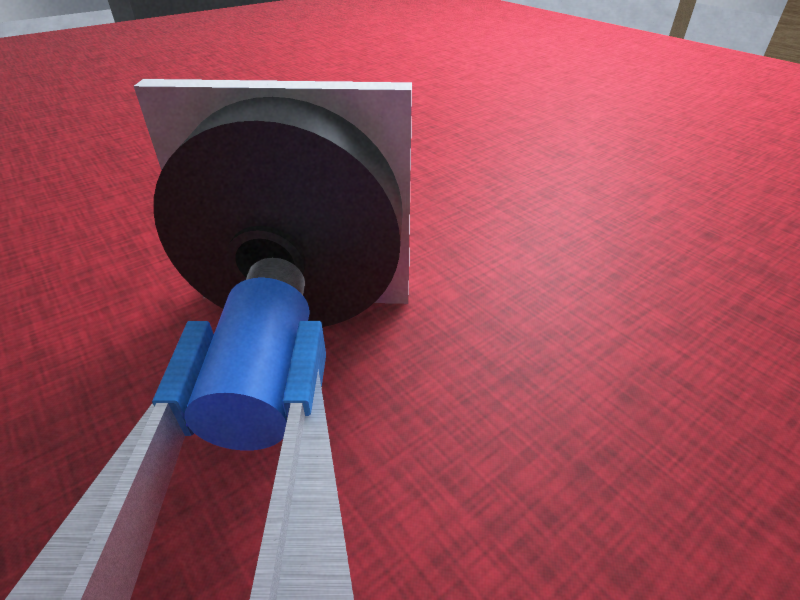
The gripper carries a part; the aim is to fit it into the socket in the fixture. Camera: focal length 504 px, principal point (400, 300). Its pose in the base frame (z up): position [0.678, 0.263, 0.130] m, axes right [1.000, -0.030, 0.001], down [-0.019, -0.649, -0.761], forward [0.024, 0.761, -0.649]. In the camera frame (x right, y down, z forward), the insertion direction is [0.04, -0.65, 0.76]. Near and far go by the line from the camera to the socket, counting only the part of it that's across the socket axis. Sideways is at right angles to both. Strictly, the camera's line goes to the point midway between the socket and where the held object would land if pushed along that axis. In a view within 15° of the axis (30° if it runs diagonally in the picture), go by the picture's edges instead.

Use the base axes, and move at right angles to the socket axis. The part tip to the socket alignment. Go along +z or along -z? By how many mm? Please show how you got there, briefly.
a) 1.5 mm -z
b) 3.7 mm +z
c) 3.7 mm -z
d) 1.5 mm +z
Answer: Move right ≈ -5.6 mm, along [0.90, -0.06, -0.43]
Move farther from the camera ≈ -1.4 mm, along [-0.43, 0.03, -0.90]
z: -5.6 × -0.43 + -1.4 × -0.9 = 3.7 mm
So: b

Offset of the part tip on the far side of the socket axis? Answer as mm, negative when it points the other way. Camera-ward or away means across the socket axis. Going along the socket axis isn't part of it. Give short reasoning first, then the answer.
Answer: Leading end at (277, 278), socket at (265, 263)
Gap along the axis ≈ 3.9 mm
Pushed straight in, it lands at (279, 272)
Its miss has a component of 3.0 px farther from the camera
Scale that way ≈ 2.18 px/mm
Offset = 3.0 / 2.18 = 1.4 mm
So: 1.4

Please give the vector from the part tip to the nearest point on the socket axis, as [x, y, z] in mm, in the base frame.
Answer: [-4.5, 0.3, 3.6]

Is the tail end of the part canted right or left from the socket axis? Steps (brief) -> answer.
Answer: Leading end at (277, 278)
50 mm back along its center line: (244, 396)
If it were straight, that would be at (235, 392)
The difference has a component of 9.4 px right
At about 3.77 px/mm, that's 9.4 / 3.77 = 2.5 mm
Its tail end leans asin(2.5 / 50) = 3° that way, so its leading end points left
So: right

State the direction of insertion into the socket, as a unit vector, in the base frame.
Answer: [0.07, 1.00, 0.00]

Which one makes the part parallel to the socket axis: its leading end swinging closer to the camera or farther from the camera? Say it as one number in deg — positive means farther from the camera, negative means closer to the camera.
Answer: 1

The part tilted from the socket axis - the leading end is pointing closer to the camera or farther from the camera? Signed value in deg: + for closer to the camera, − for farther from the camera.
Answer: 1

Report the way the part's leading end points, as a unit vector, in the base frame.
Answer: [0.03, 1.00, 0.03]
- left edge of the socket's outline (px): (236, 252)
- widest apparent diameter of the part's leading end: 55 px
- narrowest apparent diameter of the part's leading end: 39 px
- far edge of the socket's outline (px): (257, 283)
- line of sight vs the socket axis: 40 deg
